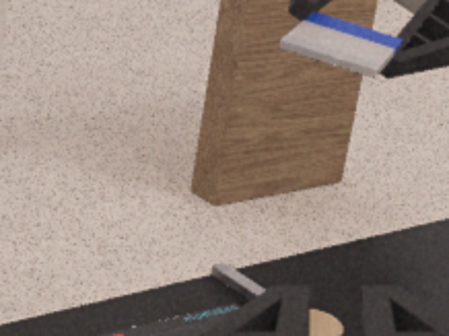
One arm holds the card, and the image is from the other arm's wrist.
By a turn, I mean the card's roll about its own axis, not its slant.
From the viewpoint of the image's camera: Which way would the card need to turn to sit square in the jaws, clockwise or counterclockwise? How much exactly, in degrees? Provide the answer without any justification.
17° clockwise
